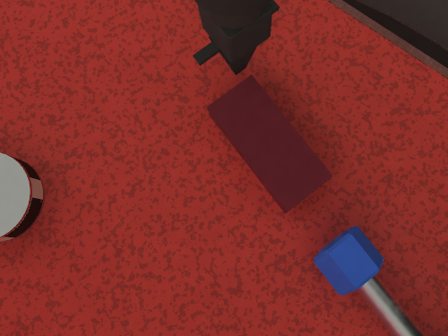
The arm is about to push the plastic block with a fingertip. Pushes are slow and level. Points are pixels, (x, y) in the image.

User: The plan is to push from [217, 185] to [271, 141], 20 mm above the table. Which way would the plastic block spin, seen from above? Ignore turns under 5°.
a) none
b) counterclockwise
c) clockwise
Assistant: a

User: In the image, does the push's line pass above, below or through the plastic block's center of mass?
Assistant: Through it

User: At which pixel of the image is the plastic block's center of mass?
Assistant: [268, 144]

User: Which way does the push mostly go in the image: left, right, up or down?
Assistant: right
